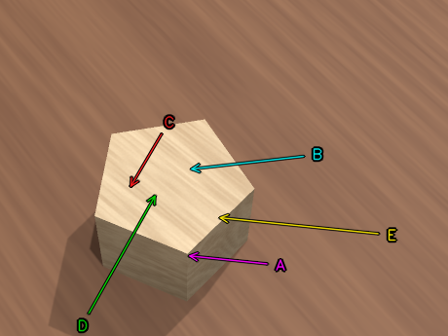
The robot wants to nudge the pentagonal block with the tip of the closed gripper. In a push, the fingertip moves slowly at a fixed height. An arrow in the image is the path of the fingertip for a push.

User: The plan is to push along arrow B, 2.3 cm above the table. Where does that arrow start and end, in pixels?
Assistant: From (303, 156) to (191, 169)

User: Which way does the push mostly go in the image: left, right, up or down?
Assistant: left

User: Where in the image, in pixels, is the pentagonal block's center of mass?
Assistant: (171, 207)

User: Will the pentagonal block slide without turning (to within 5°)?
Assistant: No.
